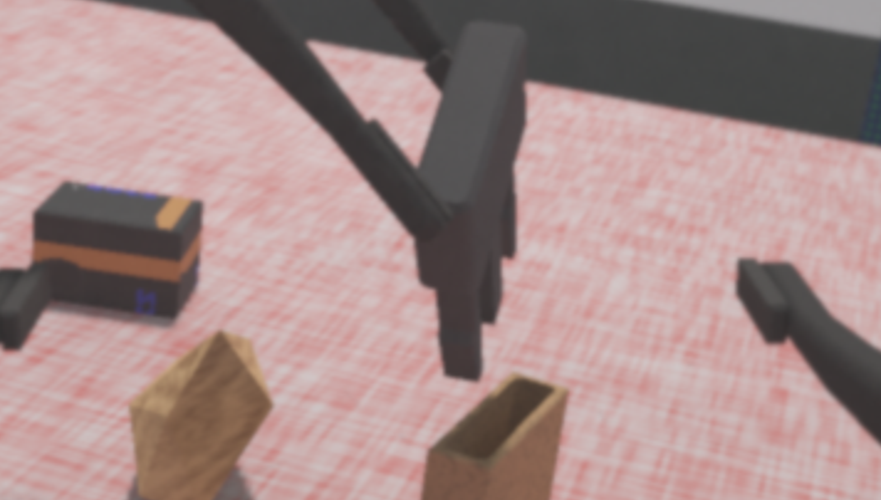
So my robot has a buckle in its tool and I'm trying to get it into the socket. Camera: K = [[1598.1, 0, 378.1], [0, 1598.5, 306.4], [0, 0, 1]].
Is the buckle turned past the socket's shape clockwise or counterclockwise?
counterclockwise
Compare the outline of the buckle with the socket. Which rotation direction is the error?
Counterclockwise
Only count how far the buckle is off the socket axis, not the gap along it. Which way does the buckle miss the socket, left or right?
left
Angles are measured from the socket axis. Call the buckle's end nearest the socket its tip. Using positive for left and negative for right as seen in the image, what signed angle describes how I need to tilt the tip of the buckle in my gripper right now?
6°
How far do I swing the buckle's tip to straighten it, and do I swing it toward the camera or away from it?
33°, toward the camera
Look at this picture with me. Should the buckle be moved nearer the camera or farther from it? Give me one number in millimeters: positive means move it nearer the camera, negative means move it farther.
+4.5 mm
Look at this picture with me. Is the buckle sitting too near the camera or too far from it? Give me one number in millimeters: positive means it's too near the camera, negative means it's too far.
-4.5 mm
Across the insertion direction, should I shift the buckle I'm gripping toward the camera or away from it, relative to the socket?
I should shift it toward the camera.
